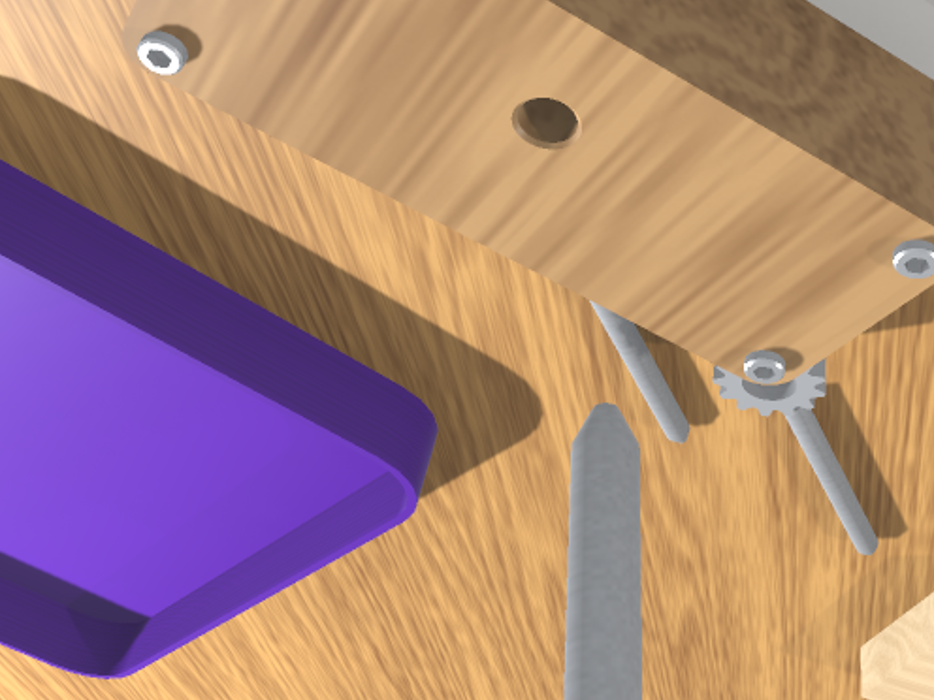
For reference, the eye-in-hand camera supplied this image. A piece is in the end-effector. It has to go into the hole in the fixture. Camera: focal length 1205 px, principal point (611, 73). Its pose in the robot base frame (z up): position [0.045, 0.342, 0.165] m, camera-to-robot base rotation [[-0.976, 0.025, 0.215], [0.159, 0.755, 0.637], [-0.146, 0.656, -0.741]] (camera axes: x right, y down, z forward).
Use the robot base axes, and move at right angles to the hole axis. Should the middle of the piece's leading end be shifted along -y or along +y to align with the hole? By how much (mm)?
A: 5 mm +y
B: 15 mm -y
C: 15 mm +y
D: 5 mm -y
A
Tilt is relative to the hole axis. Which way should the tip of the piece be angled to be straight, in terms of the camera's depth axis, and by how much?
Away from the camera, 4°
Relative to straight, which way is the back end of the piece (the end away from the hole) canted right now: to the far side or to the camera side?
Far side
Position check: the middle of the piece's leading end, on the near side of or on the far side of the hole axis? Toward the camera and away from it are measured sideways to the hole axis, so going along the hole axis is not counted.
Near side
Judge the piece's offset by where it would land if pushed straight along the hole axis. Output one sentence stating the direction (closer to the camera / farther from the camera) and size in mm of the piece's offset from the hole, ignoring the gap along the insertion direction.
The piece is 10 mm closer to the camera.
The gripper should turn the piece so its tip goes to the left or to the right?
So the tip goes to the right.
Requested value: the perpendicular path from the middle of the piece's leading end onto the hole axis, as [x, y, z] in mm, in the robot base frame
[15.1, 5.0, 0.0]
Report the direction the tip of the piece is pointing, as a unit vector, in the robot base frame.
[0.12, -0.12, -0.99]
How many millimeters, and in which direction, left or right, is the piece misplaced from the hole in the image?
13 mm, right
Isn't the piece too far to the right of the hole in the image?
Yes
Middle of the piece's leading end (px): (605, 409)
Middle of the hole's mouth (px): (546, 123)
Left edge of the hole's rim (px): (516, 117)
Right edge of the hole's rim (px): (576, 130)
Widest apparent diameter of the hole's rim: 62 px
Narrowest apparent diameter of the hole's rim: 43 px
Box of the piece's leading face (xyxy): [592, 402, 618, 415]
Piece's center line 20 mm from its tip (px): (603, 638)
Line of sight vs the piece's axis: 63 deg
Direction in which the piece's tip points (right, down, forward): [0.01, -0.73, 0.68]
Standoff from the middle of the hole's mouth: 44 mm
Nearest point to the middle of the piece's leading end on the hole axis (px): (462, 433)
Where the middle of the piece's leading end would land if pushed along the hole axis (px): (661, 91)
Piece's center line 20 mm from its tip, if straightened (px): (568, 625)
